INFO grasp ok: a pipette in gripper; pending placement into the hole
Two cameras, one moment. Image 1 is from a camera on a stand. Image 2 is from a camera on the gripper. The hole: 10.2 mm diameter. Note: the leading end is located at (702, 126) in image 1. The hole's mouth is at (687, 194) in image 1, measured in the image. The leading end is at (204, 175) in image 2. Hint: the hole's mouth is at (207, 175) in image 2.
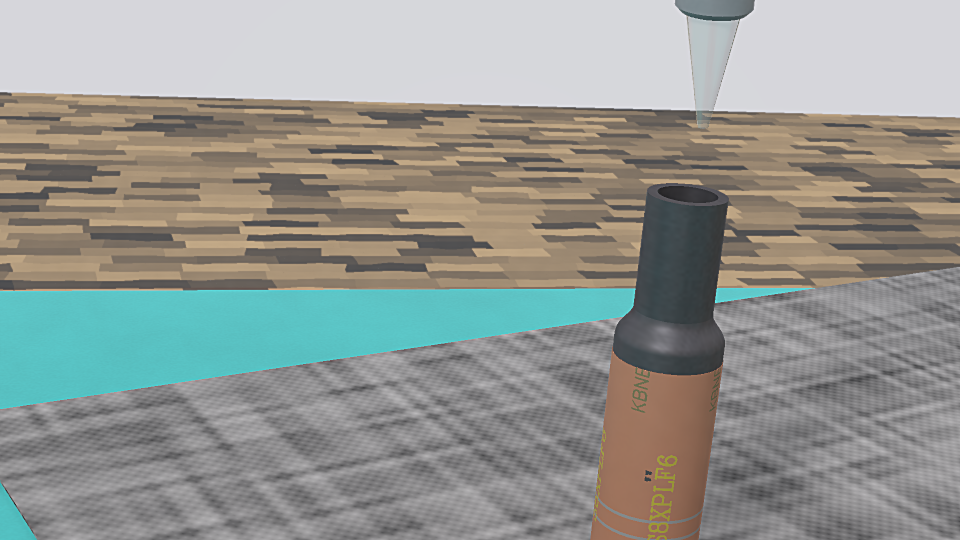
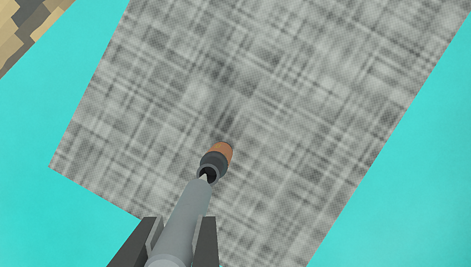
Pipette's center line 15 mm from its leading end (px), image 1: (711, 39)
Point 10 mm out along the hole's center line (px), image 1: (695, 136)
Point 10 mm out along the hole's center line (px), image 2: (205, 179)
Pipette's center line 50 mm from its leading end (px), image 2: (185, 225)
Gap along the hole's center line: 11.1 mm
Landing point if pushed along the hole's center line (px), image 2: (208, 170)
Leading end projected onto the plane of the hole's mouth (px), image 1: (694, 191)
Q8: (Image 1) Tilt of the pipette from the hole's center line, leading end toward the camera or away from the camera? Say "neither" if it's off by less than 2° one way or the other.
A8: Away
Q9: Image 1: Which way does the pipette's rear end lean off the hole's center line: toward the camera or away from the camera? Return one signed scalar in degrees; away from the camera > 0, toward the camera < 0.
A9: -7
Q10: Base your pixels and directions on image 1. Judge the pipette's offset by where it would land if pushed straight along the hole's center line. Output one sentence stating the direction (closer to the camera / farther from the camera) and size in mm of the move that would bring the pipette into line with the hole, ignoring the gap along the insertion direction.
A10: Move it 2.6 mm closer to the camera.
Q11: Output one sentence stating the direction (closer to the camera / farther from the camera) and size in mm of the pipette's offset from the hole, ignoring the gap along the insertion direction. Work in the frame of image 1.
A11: The pipette is 2.6 mm farther from the camera.
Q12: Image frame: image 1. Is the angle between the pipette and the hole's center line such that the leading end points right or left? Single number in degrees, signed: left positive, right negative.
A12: -2
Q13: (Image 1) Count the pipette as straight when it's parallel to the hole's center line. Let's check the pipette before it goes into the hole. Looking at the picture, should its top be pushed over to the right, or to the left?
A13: Right
